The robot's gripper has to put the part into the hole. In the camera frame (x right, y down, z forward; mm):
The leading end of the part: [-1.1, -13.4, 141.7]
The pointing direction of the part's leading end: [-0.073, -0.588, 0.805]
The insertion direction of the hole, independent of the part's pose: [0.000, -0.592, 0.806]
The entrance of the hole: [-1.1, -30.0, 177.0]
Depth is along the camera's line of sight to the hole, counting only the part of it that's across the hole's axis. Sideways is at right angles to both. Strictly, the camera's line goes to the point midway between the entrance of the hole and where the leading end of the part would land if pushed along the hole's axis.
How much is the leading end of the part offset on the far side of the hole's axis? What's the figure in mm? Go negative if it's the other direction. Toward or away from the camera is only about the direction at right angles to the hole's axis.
-7.6

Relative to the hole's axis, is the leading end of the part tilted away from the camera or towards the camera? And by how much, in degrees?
0 deg

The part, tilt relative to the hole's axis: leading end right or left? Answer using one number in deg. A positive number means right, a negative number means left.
-4
